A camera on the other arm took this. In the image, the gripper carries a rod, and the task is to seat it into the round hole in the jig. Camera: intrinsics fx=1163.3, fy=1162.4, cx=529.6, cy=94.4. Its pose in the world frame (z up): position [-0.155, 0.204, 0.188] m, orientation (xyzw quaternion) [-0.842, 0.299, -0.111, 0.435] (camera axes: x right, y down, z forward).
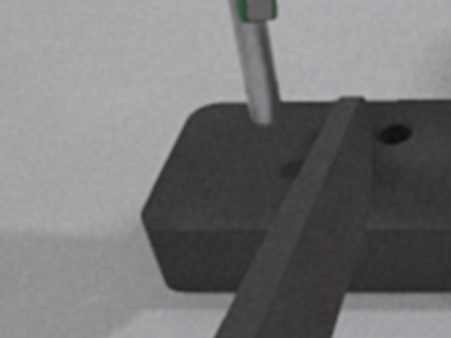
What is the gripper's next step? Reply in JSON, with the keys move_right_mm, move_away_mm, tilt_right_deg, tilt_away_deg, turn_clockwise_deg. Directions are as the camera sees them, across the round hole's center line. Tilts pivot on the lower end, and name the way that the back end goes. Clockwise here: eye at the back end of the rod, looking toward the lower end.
{"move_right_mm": 27.1, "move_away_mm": 4.8, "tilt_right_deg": -3, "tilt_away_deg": 0, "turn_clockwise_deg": 0}
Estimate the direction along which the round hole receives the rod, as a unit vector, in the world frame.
[0.00, 0.00, -1.00]
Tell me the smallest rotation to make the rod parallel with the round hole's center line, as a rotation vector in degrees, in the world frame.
[-1, -3, 0]
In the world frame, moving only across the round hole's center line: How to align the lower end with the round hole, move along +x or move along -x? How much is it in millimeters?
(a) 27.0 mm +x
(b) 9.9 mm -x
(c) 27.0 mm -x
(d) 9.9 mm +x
a
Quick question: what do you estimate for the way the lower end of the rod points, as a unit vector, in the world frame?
[-0.06, 0.02, -1.00]
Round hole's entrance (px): [394, 132]
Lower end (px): [268, 124]
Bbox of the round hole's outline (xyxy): [377, 122, 410, 142]
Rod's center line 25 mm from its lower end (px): [251, 29]
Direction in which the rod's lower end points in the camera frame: [0.01, 0.81, 0.59]
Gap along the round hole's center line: 13.5 mm
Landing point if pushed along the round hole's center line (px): [281, 171]
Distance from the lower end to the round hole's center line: 27.6 mm
